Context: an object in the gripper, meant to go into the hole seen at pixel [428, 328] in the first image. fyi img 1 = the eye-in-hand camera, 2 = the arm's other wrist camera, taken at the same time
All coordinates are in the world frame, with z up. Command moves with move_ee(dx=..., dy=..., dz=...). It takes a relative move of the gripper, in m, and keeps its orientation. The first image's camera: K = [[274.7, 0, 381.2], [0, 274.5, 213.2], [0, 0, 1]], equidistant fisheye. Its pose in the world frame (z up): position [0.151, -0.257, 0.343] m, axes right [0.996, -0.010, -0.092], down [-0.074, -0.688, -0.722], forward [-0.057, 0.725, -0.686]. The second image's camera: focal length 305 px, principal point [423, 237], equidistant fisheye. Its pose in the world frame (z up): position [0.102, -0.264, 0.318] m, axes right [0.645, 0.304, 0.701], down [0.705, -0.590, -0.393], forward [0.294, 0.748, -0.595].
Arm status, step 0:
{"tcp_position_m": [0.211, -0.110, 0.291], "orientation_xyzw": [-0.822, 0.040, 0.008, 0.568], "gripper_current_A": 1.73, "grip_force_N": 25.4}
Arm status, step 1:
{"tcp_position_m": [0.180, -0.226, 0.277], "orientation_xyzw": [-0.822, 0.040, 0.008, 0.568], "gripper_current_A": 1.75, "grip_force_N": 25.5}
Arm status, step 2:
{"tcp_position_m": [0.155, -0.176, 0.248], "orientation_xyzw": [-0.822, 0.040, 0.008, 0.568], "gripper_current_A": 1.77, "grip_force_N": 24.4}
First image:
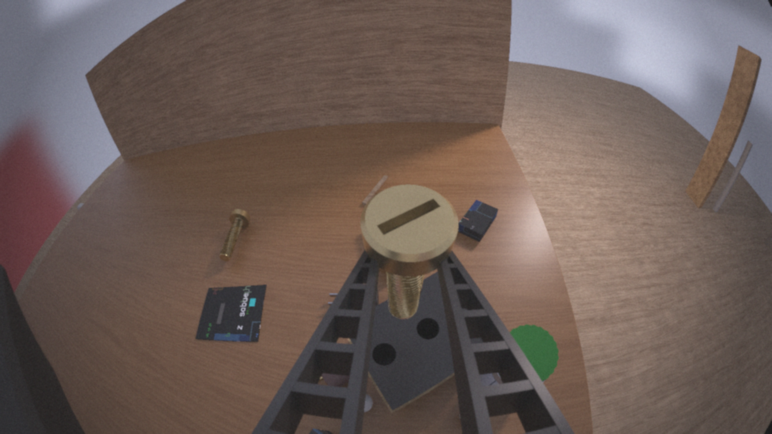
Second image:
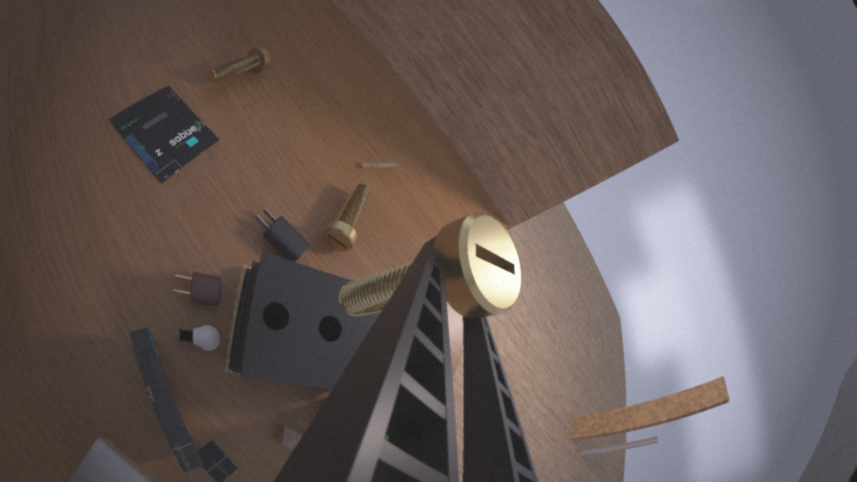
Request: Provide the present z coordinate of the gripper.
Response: 0.248
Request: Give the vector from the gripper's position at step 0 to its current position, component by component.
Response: [-0.056, -0.066, -0.043]
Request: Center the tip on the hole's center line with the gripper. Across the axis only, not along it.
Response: move_ee(dx=0.026, dy=0.005, dz=-0.001)
